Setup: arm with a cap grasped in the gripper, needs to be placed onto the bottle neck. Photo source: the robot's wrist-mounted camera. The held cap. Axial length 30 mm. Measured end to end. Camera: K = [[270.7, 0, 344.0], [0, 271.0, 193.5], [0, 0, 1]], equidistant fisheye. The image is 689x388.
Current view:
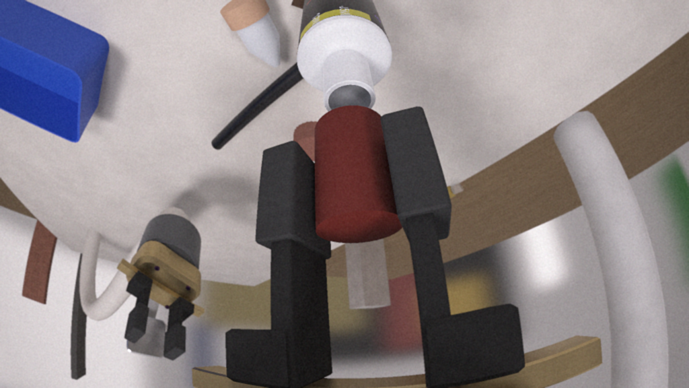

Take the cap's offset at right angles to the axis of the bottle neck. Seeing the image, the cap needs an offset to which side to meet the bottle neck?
The right
